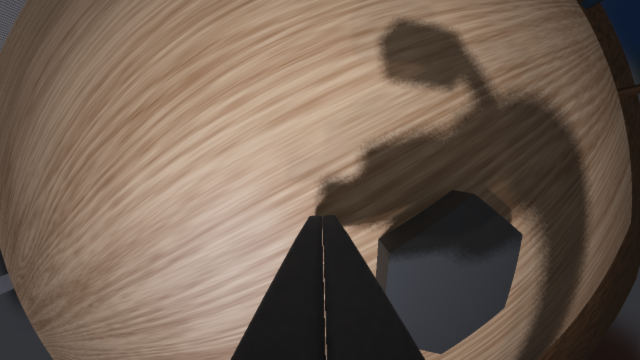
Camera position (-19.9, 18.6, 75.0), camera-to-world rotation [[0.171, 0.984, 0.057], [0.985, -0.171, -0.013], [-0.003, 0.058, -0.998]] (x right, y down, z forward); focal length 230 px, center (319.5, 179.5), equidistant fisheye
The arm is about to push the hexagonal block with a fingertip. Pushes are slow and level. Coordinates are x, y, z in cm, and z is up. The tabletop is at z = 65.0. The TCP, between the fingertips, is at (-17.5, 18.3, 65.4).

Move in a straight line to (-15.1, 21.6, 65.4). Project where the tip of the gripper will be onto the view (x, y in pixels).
(400, 258)

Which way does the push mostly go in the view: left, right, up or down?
right

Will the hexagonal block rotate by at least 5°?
No
